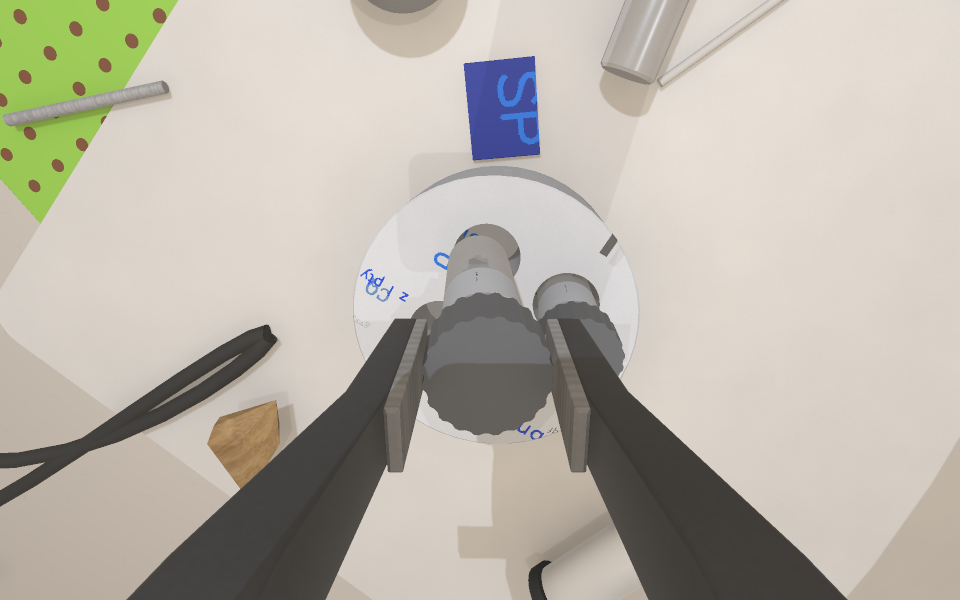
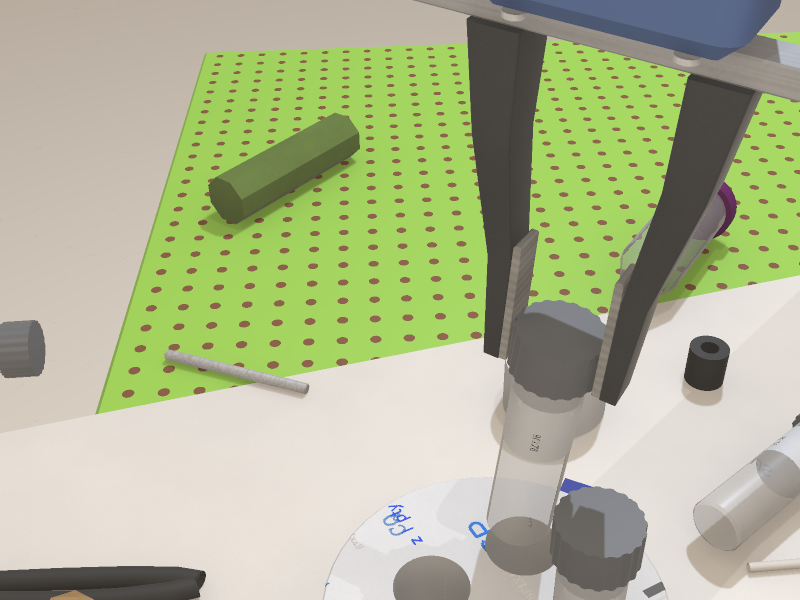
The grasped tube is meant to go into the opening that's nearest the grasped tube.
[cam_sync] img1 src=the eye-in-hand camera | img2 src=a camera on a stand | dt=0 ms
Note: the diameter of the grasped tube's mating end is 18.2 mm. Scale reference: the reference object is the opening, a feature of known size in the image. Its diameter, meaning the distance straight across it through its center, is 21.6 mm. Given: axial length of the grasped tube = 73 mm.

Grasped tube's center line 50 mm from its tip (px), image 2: [546, 397]
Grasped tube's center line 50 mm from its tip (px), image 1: [483, 327]
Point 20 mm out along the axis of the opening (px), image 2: [526, 497]
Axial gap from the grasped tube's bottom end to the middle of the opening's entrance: 8.5 mm
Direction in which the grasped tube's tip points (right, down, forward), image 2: [-0.07, 0.77, 0.63]
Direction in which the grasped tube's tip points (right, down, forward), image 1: [-0.04, -0.32, 0.95]

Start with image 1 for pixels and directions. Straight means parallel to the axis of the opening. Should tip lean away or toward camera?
toward

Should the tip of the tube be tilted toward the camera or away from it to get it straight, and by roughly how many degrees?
Toward the camera, 2°
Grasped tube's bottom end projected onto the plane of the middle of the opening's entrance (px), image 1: [480, 257]

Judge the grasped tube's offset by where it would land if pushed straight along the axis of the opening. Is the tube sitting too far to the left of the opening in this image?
Yes
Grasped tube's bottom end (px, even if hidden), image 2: [517, 522]
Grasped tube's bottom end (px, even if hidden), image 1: [478, 264]
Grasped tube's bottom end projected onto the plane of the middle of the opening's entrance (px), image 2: [516, 542]
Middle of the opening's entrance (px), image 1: [486, 257]

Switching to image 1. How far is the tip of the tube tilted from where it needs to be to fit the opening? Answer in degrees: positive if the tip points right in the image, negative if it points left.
-6°

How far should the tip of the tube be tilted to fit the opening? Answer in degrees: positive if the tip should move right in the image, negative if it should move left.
+6°
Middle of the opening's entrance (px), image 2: [522, 545]

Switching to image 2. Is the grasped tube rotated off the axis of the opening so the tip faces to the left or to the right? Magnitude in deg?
Left, 5°

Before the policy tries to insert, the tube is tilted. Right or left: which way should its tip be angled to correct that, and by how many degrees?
Right, 5 degrees

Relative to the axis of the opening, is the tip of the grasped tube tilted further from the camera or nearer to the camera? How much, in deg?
Further, 2°

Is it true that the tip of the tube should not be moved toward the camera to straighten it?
No

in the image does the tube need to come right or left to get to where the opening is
right

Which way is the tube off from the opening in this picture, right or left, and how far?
Left, 1.8 mm
